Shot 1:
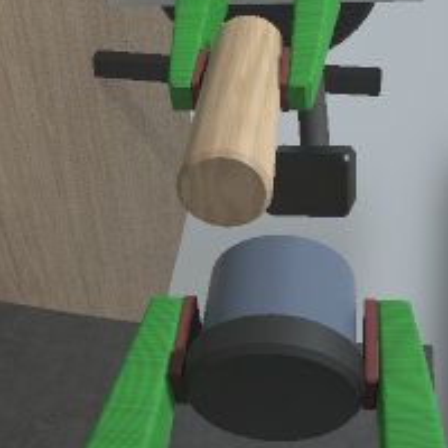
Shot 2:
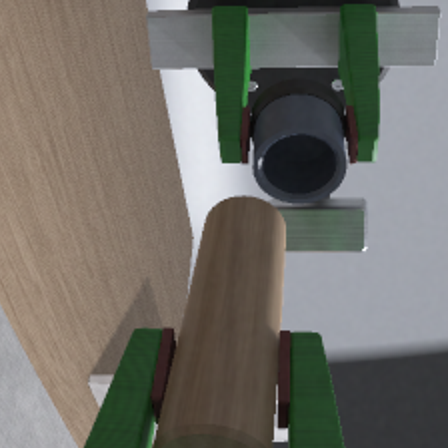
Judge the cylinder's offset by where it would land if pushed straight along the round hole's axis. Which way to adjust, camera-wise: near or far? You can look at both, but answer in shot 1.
Near.

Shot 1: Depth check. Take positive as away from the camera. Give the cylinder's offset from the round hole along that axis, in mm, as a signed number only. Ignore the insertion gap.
+2

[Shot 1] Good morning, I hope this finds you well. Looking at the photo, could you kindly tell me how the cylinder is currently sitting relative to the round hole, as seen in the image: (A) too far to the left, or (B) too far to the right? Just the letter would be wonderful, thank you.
A

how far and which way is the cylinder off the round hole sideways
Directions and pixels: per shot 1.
14 mm left

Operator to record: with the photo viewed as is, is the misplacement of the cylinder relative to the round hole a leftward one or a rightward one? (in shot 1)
Leftward

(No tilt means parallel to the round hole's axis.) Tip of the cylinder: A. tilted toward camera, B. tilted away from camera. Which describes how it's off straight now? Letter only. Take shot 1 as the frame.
A

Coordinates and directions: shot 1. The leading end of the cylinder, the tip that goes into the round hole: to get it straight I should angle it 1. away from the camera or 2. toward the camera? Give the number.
1

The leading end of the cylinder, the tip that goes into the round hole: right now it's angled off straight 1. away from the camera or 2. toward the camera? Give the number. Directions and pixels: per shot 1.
2
